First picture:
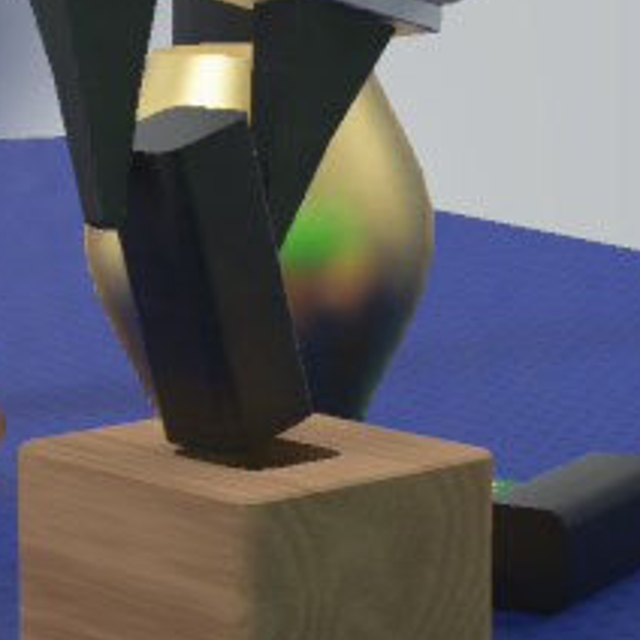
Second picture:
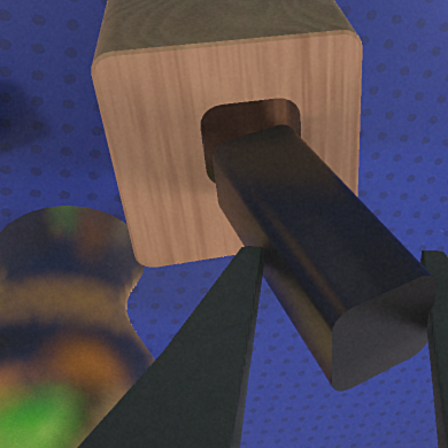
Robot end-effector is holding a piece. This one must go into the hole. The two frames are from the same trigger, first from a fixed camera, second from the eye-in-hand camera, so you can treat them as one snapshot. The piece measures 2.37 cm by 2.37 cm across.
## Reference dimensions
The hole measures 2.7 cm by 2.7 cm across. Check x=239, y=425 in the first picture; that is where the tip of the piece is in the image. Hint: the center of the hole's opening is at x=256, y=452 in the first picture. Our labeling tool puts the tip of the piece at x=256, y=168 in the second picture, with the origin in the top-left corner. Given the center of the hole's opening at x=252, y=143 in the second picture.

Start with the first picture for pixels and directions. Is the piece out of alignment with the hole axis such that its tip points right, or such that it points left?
right
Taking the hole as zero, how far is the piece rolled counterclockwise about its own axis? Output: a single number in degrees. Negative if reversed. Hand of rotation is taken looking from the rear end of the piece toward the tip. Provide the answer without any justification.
0
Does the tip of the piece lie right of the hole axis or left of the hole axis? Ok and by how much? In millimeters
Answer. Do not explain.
left, 3.5 mm
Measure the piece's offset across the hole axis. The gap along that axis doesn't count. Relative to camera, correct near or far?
Near
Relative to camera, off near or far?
Far
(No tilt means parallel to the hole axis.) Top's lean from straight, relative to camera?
11° toward the camera.
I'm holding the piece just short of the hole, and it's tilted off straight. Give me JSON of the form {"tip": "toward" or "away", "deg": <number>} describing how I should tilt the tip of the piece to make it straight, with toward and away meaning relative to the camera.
{"tip": "toward", "deg": 11}
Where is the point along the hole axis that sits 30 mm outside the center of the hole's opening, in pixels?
x=256, y=302
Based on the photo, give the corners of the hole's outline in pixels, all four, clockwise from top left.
x=160, y=451, x=261, y=433, x=354, y=453, x=252, y=473
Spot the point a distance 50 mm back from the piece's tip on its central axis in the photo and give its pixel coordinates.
x=185, y=190
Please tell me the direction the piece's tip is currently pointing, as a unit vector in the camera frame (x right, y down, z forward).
[0.22, 0.94, 0.28]
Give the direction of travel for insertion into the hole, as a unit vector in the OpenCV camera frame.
[0.01, 1.00, 0.10]
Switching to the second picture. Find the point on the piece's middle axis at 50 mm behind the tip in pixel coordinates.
x=350, y=290
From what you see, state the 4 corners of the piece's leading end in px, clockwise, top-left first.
x=210, y=144, x=293, y=120, x=296, y=189, x=219, y=215
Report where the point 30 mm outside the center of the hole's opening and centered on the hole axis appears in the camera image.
x=268, y=213
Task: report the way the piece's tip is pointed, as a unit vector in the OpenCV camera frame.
[-0.48, -0.46, 0.75]
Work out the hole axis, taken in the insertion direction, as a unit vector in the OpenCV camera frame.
[-0.22, -0.52, 0.83]
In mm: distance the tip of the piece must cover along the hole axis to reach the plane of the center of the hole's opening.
4.8 mm
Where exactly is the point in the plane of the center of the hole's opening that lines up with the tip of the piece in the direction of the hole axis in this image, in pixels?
x=254, y=158
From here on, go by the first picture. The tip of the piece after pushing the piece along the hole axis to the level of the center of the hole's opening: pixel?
x=239, y=448
